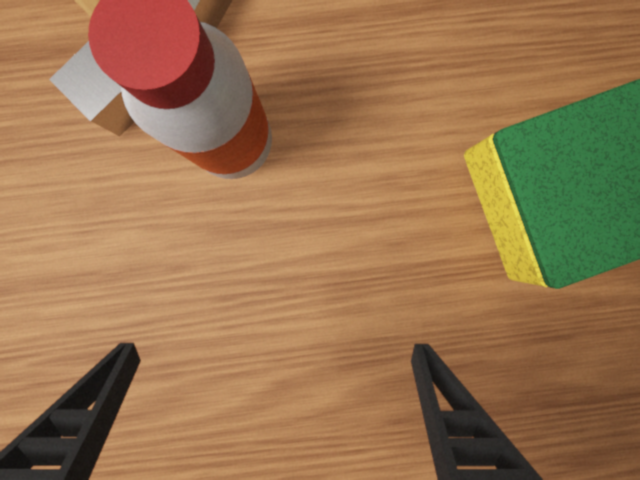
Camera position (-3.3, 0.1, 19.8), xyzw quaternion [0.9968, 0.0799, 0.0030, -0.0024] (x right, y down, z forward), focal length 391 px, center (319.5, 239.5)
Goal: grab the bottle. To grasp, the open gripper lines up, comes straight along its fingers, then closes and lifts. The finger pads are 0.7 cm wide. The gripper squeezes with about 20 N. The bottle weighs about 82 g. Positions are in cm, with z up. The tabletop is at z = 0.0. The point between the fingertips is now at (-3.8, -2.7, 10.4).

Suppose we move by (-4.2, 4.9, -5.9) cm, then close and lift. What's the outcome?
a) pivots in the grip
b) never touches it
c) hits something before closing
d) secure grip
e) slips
b
